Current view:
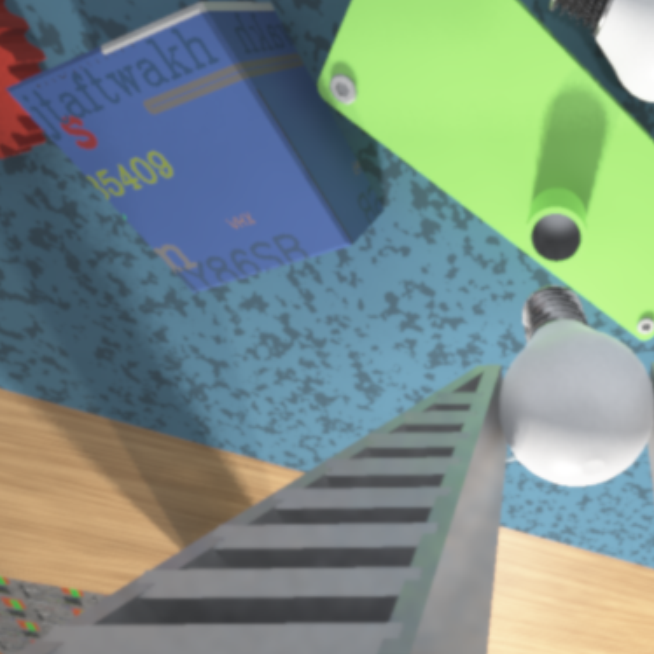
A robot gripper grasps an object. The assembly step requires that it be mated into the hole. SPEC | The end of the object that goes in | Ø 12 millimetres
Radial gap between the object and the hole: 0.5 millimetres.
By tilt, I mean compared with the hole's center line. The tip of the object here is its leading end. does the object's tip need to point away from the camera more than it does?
yes
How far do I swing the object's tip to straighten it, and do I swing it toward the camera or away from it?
2°, away from the camera
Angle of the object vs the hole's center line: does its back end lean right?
yes
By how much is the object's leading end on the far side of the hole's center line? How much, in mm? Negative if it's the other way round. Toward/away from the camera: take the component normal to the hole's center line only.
0.0
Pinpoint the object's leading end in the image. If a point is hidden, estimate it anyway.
(551, 310)
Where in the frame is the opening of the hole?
(556, 238)
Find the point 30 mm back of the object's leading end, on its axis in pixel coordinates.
(581, 424)
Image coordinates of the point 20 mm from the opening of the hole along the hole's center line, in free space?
(553, 274)
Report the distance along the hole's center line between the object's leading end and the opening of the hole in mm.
35.2 mm
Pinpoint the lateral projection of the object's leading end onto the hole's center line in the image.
(551, 310)
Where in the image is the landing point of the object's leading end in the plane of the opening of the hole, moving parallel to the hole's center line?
(556, 238)
